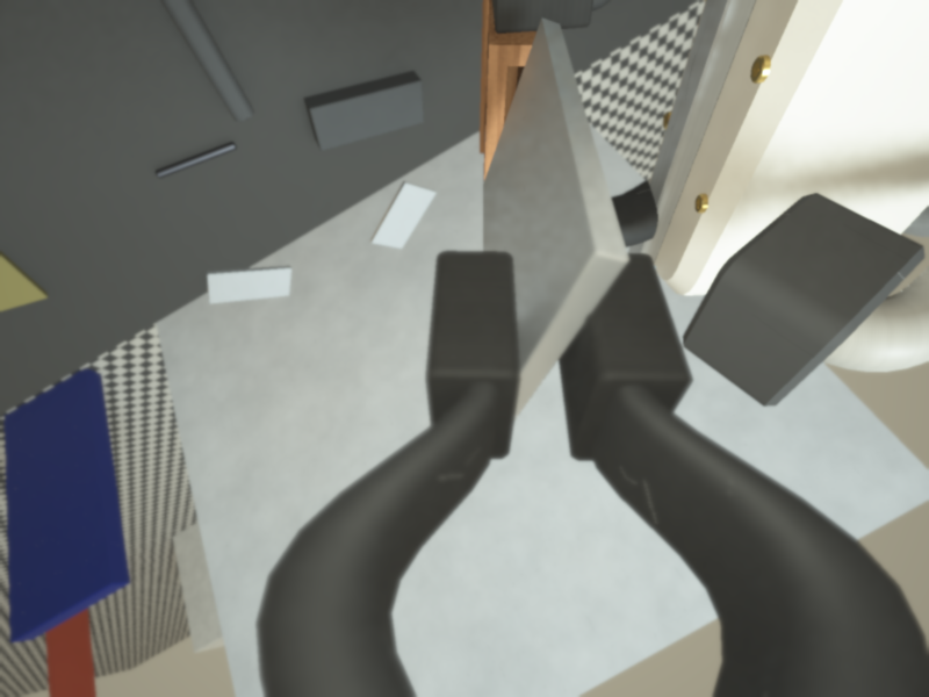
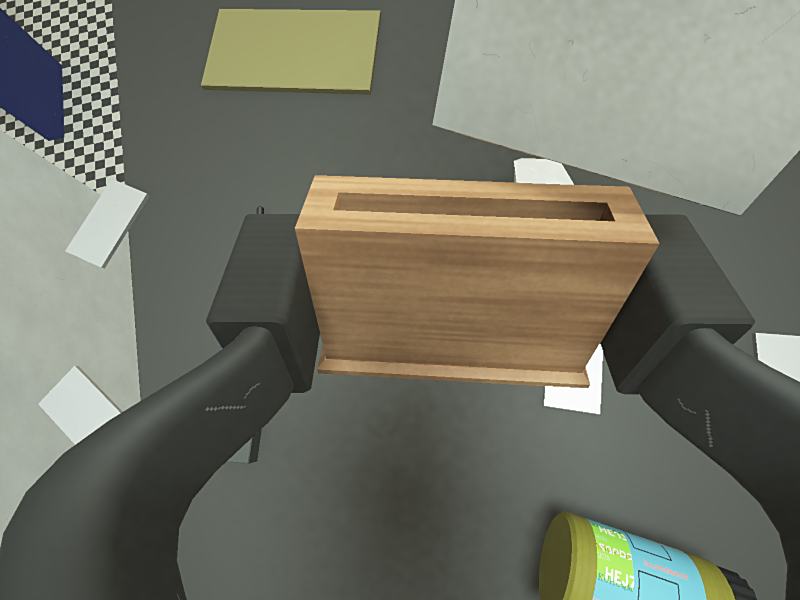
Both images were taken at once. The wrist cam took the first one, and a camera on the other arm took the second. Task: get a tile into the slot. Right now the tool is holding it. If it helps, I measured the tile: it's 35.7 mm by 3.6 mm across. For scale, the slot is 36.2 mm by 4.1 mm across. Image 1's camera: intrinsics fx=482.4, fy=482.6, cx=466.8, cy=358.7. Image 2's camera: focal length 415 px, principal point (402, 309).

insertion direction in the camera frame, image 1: [0.03, -0.85, 0.53]
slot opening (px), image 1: (510, 143)

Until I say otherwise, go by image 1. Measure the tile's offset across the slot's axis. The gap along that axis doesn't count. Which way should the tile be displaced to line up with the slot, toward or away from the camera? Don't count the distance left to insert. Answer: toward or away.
away

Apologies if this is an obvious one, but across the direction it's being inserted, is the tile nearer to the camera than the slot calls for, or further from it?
nearer
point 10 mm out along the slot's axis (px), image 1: (511, 170)
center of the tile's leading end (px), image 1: (516, 113)
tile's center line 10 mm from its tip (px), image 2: (623, 70)
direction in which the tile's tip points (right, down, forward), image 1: [0.02, -0.78, 0.63]
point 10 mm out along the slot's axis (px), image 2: (482, 132)
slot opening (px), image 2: (471, 206)
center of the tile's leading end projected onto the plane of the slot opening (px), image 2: (562, 210)
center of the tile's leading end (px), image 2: (579, 162)

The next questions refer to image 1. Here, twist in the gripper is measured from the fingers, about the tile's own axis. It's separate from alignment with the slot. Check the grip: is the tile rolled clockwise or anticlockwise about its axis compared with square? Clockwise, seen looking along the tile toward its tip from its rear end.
clockwise

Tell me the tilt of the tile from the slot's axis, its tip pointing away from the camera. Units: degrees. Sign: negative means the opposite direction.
7

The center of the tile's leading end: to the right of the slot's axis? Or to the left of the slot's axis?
right

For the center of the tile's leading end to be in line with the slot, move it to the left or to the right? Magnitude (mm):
2 mm left
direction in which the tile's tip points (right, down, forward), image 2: [-0.12, 0.64, 0.76]
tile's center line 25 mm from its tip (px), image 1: (522, 176)

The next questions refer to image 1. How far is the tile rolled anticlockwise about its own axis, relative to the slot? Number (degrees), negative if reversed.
-16

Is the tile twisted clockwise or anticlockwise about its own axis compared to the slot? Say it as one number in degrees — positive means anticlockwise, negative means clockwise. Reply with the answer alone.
-16
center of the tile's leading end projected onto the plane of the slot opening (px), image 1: (515, 95)

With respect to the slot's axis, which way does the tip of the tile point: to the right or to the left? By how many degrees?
1° left

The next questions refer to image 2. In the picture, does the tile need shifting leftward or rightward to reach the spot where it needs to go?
It needs shifting leftward.

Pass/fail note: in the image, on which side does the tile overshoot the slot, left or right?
Right
